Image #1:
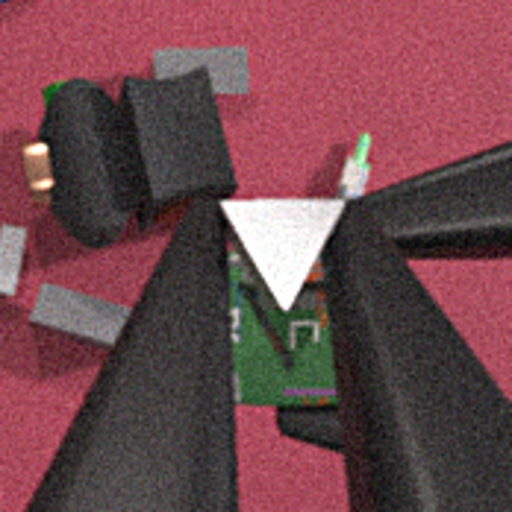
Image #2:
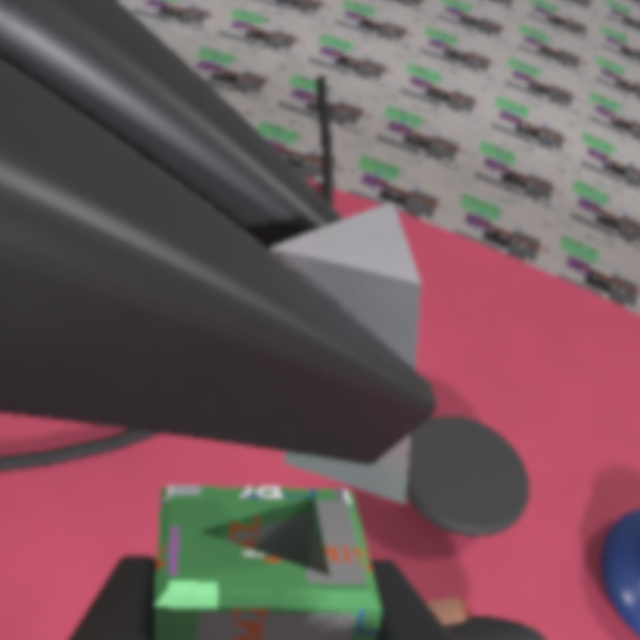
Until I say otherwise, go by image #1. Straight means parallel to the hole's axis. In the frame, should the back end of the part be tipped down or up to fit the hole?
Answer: up
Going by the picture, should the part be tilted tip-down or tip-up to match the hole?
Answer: tip-down
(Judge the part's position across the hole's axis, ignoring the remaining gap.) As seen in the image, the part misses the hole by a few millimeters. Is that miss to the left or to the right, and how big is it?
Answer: To the left, 1.7 mm
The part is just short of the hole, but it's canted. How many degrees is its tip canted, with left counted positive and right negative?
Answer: +15.3°
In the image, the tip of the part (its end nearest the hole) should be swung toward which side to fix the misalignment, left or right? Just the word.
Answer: right
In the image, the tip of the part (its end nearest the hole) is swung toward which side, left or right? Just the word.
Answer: left
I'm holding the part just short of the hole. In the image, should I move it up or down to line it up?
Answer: down
